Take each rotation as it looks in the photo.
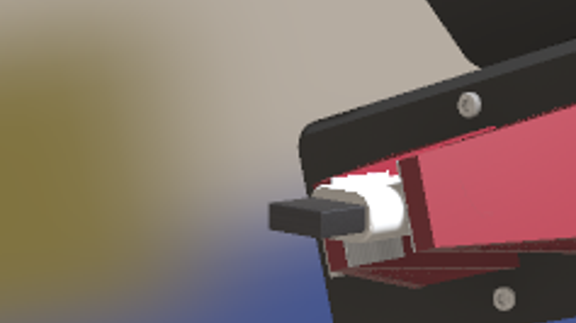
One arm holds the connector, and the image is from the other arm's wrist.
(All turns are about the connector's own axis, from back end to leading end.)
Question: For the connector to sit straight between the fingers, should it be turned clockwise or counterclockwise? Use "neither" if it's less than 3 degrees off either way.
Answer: Counterclockwise
